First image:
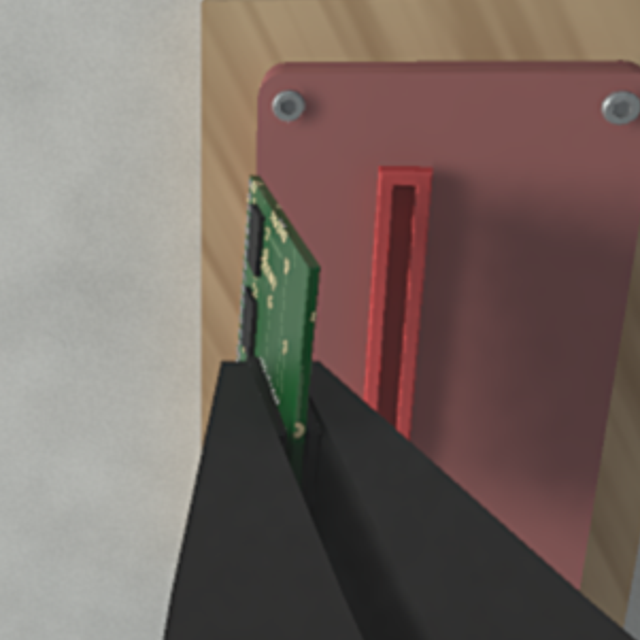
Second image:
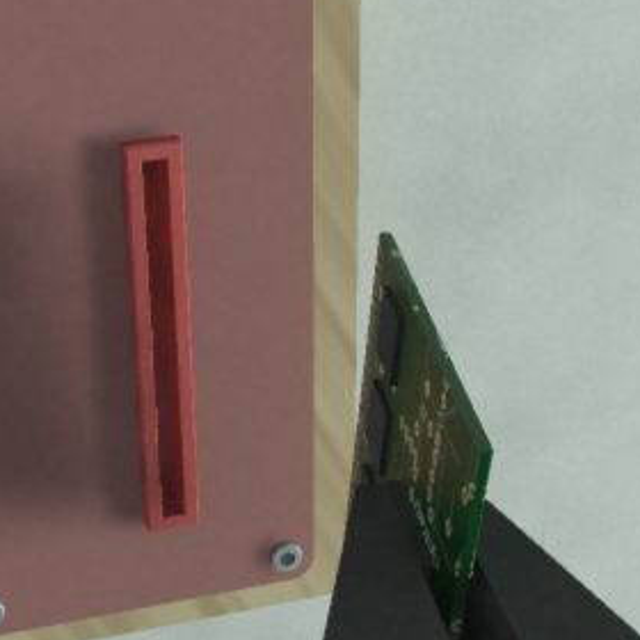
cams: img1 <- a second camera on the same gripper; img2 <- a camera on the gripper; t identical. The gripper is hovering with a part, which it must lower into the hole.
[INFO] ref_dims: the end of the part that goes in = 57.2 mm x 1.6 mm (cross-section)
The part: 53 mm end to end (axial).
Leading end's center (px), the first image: [242, 335]
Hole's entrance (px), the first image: [393, 339]
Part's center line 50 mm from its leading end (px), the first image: [291, 466]
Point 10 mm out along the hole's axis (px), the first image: [394, 364]
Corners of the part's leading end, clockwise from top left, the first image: [249, 179], [258, 179], [236, 478], [227, 478]
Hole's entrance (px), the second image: [164, 349]
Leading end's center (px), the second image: [363, 408]
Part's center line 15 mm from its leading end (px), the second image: [383, 467]
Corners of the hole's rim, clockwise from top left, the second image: [141, 162], [167, 158], [185, 514], [162, 518]
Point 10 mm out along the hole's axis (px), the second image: [183, 374]
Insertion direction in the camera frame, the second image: [-0.21, -0.40, 0.89]
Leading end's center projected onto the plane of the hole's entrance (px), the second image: [321, 365]
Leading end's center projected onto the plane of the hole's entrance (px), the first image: [251, 295]
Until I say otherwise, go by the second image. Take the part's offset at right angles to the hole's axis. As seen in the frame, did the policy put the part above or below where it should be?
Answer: Below
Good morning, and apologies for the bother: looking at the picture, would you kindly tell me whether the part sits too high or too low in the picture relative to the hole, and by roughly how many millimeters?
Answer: Too low, by 5.0 mm
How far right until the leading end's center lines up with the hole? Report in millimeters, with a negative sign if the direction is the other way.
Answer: -25.9
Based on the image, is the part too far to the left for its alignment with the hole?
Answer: No
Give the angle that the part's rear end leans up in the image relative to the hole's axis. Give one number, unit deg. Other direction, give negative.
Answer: -7
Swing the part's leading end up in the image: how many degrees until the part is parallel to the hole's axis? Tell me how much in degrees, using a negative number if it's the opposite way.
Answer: -7
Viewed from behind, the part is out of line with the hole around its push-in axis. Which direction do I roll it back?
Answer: Counterclockwise
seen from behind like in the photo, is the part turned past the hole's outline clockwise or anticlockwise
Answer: clockwise
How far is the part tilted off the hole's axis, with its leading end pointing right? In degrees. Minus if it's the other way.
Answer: 12
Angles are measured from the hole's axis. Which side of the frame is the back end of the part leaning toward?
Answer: Left
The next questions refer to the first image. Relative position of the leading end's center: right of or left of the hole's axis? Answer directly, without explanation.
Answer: Left
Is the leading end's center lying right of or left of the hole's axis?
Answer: Left
